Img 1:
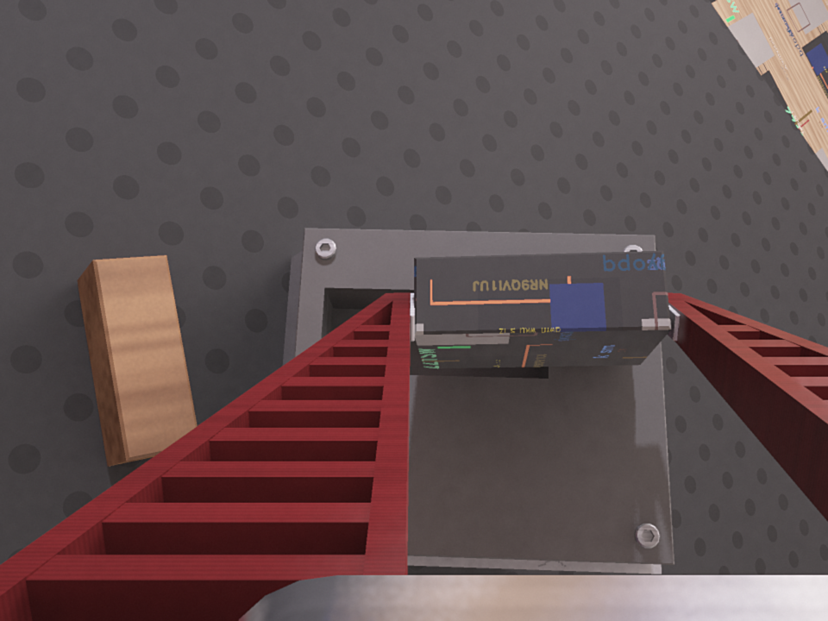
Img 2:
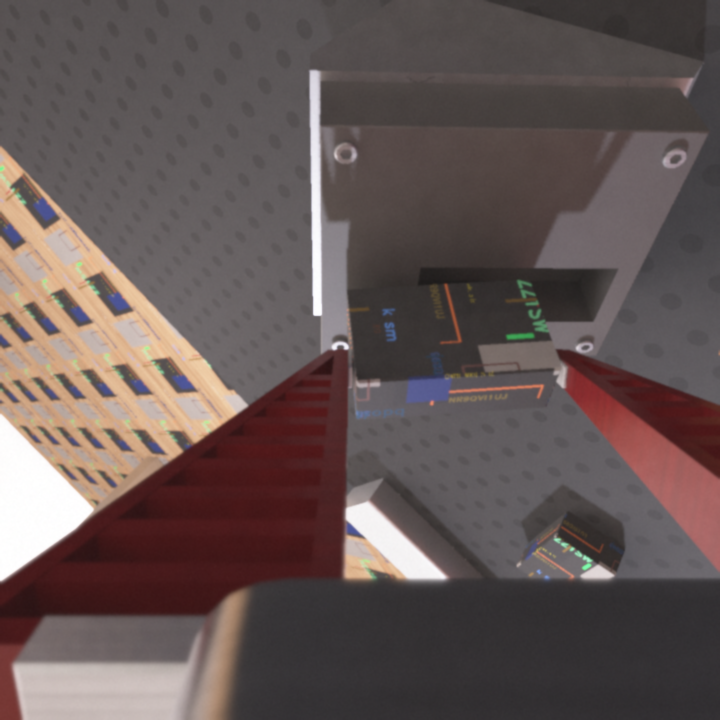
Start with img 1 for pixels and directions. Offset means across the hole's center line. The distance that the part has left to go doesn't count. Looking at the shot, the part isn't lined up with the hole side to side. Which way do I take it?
Left
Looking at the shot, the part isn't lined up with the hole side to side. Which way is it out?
Right
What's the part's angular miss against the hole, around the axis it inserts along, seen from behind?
2 degrees counterclockwise
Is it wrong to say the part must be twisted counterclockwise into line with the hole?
Yes
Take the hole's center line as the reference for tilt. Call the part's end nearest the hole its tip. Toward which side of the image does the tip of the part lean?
Right
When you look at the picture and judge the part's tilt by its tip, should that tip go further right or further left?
The tip should go further left.
